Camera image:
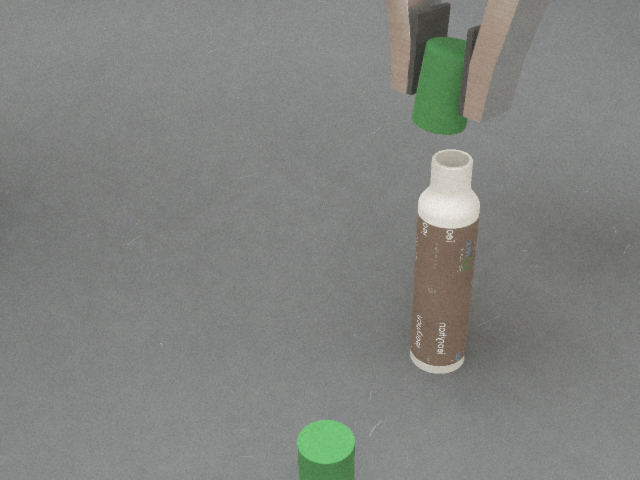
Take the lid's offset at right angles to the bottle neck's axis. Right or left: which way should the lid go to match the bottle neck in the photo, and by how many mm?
Right, 5.5 mm
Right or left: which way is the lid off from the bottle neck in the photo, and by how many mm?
Left, 5.5 mm
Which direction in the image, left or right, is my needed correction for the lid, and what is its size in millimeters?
Right, 5.5 mm
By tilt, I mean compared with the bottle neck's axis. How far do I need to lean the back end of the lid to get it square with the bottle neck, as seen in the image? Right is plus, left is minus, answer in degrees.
-8°
